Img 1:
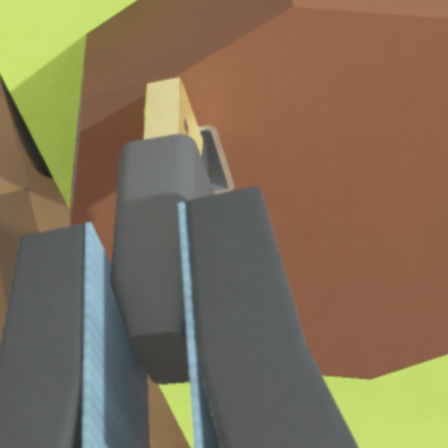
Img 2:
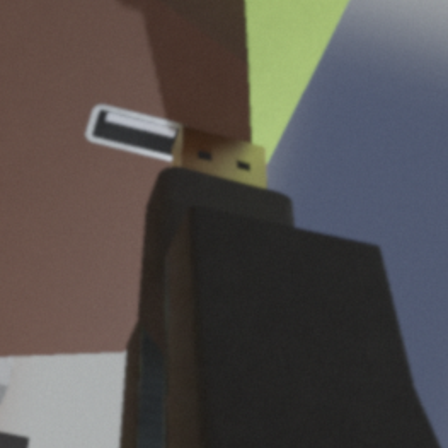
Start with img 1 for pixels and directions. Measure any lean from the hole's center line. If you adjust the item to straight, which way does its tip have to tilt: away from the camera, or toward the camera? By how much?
Away from the camera, 2 degrees
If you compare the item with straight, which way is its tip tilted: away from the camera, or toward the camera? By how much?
Toward the camera, 2 degrees
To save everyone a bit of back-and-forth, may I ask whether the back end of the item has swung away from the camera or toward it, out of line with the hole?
Away
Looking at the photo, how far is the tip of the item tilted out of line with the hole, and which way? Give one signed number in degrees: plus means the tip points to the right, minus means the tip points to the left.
2°
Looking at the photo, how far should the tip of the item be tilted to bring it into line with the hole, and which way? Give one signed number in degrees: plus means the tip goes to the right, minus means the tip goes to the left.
-2°
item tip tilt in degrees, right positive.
2
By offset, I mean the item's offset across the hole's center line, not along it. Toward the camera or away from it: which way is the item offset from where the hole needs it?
Toward
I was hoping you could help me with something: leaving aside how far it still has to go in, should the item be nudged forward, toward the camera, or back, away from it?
back
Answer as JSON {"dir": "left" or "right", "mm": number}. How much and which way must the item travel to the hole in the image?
{"dir": "right", "mm": 3.5}
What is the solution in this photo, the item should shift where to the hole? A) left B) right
B
